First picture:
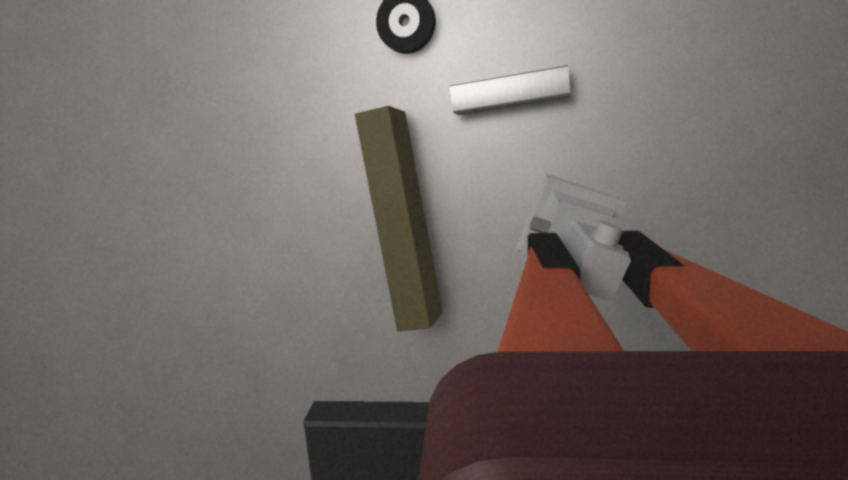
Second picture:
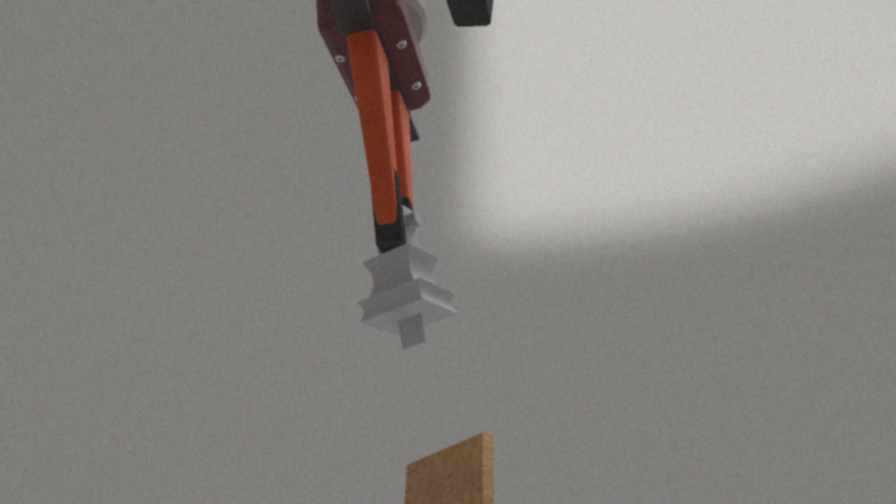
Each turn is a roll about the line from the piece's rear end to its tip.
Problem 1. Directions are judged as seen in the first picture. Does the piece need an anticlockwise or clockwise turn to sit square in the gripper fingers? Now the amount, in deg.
anticlockwise, 20 degrees

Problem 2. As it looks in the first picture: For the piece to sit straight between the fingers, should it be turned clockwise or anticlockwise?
anticlockwise
